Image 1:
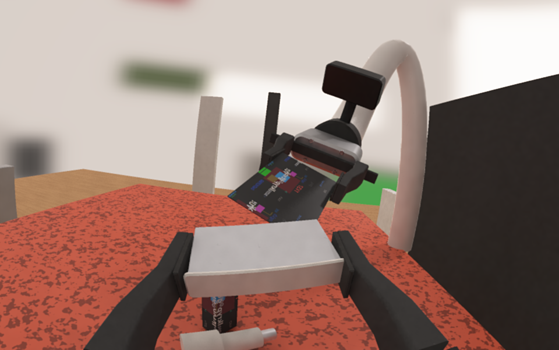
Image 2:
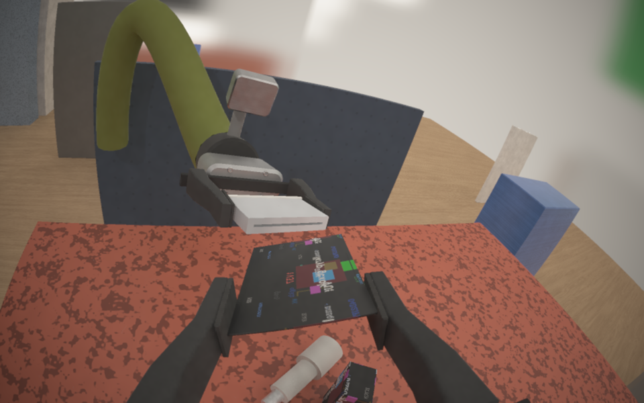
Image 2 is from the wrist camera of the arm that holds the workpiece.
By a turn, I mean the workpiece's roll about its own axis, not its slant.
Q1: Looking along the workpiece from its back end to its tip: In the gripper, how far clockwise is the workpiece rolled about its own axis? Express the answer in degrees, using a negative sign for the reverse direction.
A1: -8
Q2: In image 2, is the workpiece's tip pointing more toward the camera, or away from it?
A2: Away
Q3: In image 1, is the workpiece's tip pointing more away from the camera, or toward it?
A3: Toward
